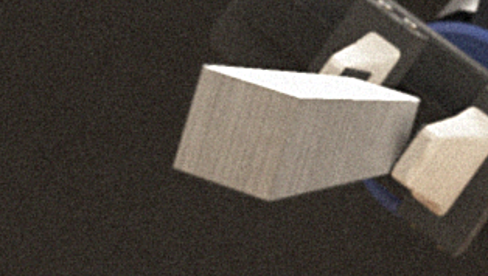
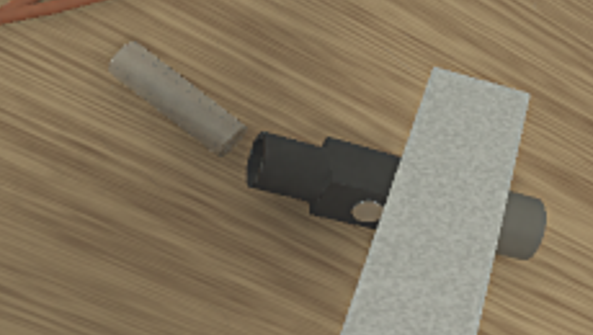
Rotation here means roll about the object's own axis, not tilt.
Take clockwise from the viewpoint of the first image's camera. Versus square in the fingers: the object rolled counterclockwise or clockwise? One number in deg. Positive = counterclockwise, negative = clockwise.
19.6
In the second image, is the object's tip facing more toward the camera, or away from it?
Away
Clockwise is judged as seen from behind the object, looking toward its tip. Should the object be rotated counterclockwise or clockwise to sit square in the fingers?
Counterclockwise
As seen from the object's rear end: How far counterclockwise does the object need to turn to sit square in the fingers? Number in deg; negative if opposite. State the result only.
19.6
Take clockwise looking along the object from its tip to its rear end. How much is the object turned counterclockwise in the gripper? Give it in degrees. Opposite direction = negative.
19.6
